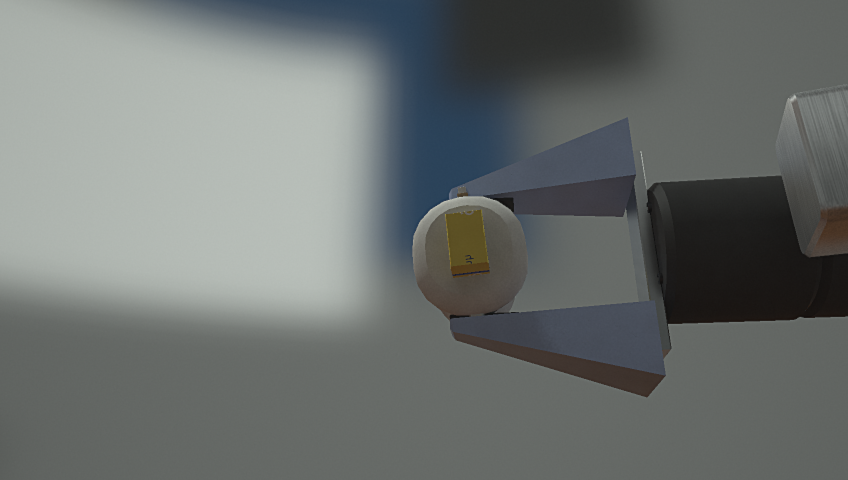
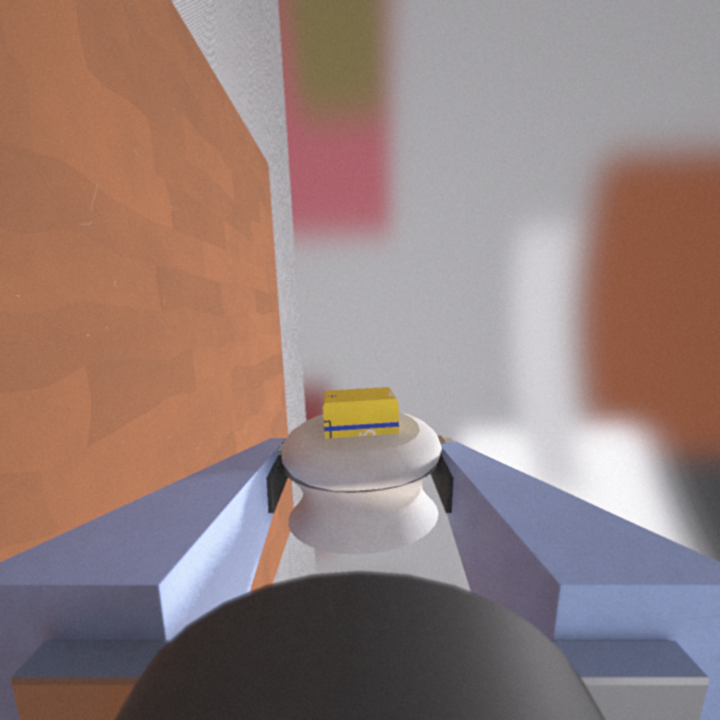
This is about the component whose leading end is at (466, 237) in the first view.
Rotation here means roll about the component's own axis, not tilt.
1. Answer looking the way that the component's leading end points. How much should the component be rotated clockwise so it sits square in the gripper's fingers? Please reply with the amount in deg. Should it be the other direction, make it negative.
-4.9
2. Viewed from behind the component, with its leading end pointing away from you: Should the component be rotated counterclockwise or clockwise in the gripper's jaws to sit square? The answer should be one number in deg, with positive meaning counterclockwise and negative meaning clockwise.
4.9
